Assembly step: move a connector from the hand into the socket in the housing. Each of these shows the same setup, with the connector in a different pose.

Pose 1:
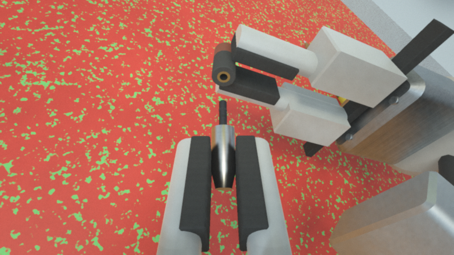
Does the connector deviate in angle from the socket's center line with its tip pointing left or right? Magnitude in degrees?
left, 3°
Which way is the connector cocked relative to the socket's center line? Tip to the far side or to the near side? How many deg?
near side, 18°
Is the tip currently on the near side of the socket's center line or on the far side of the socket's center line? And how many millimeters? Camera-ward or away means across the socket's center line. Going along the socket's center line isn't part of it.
far side, 3.1 mm
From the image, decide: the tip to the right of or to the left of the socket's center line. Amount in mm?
right, 0.2 mm
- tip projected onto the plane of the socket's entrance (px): [223, 82]

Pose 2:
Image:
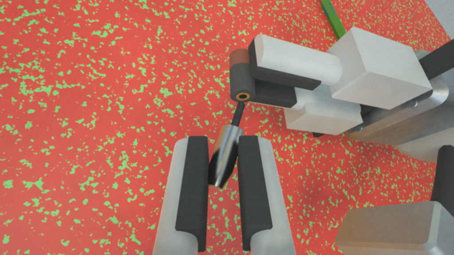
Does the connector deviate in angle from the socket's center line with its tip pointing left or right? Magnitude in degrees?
right, 18°
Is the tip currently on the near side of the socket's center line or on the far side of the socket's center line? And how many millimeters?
near side, 1.1 mm
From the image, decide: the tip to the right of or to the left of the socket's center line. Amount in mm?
left, 0.7 mm
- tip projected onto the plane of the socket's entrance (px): [241, 95]

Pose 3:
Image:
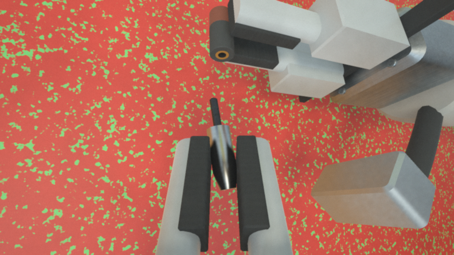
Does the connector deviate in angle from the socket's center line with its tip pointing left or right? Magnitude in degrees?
left, 8°
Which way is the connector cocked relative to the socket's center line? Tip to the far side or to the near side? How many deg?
near side, 1°
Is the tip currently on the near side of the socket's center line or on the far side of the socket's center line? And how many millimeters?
far side, 0.7 mm
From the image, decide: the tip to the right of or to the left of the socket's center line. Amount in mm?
left, 4.5 mm
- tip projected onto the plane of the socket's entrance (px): [212, 56]

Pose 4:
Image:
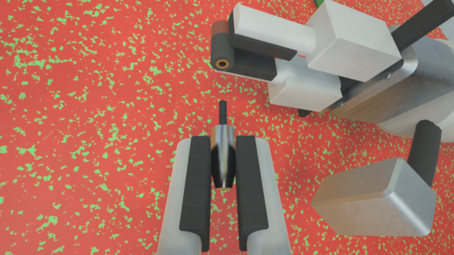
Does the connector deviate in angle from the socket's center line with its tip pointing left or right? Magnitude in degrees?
0°
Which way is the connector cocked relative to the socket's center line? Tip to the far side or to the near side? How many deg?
0°
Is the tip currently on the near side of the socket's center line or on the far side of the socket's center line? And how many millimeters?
0.0 mm
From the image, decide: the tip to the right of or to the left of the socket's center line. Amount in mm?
0.0 mm
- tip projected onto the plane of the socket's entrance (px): [222, 64]

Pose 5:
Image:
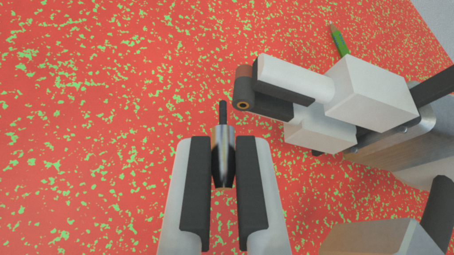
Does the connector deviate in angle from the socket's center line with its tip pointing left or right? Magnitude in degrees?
left, 7°
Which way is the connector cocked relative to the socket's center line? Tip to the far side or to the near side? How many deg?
near side, 5°
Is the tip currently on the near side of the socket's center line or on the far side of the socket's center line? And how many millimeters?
near side, 13.4 mm
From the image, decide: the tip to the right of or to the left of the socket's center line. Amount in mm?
left, 9.9 mm
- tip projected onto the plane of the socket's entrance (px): [224, 86]

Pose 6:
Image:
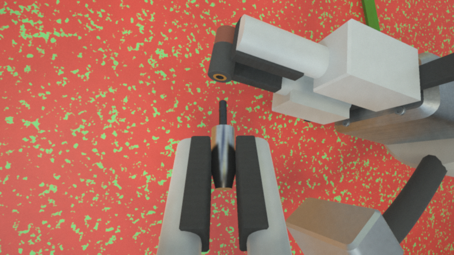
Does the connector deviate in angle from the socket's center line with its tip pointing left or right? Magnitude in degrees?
left, 9°
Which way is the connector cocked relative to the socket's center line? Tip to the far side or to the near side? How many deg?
far side, 12°
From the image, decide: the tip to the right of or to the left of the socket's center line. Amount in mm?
right, 3.4 mm
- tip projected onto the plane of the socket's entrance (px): [227, 78]

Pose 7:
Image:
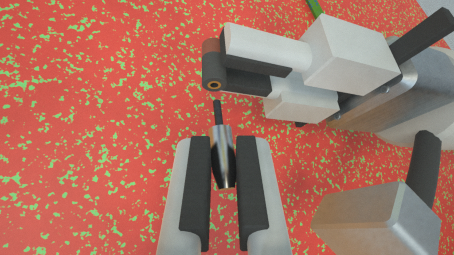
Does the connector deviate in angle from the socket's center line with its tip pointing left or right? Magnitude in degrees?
left, 4°
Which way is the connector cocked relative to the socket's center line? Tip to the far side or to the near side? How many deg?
near side, 1°
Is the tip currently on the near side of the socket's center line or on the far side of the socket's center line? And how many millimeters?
near side, 0.8 mm
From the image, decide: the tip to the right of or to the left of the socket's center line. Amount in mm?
right, 0.8 mm
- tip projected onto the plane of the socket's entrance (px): [216, 84]

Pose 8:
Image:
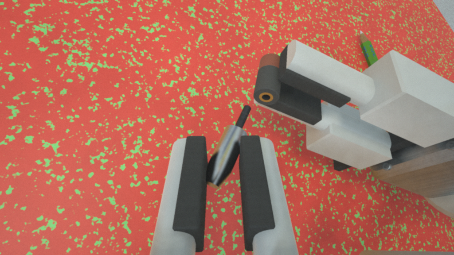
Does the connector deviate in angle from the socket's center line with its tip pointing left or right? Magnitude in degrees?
right, 11°
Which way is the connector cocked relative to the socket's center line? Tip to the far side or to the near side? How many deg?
near side, 4°
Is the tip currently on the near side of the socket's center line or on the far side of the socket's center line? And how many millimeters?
far side, 2.2 mm
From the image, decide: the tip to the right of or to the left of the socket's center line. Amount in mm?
left, 7.3 mm
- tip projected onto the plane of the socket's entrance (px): [249, 97]
